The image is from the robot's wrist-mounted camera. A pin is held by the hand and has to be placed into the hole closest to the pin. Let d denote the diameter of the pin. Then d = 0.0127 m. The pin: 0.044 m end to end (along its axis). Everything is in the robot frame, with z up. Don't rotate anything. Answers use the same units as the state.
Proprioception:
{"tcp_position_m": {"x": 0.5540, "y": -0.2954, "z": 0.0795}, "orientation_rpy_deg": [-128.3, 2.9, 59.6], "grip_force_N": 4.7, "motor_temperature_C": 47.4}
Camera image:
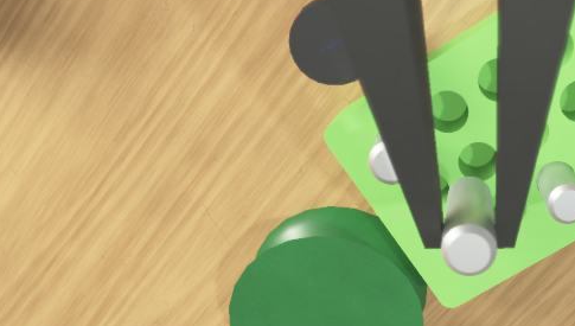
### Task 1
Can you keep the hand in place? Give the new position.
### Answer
{"x": 0.5540, "y": -0.2954, "z": 0.0795}
